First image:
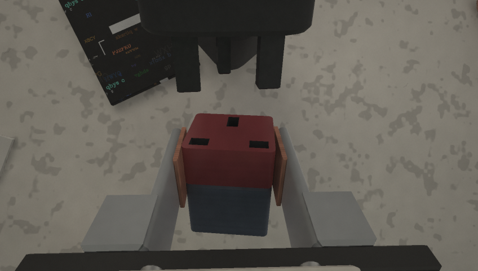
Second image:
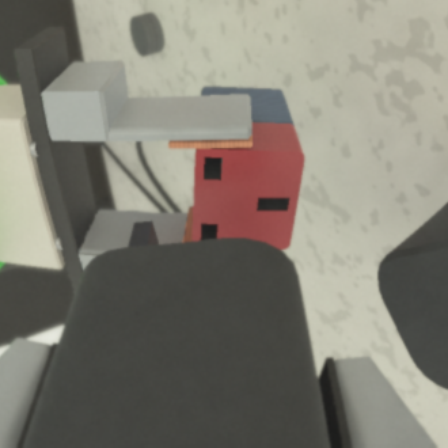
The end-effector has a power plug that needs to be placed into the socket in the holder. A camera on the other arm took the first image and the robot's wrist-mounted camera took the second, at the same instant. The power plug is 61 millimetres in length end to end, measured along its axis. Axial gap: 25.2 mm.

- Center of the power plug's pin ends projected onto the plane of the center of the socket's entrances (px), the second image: (203, 200)
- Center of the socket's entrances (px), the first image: (231, 130)
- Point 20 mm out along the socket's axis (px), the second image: (249, 252)
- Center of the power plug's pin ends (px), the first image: (225, 77)
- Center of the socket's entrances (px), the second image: (245, 203)
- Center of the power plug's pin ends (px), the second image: (199, 263)
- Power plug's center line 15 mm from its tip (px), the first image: (225, 26)
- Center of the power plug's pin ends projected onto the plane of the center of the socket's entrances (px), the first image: (226, 146)
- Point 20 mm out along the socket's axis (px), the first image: (231, 81)
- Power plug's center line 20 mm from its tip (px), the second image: (195, 331)
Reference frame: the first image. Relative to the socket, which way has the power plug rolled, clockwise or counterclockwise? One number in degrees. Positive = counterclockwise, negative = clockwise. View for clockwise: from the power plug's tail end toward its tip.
12
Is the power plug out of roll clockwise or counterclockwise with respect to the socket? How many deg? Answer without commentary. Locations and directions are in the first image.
12 deg counterclockwise
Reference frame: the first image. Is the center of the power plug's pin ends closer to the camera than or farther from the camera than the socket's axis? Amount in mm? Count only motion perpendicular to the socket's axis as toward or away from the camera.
11.5 mm closer
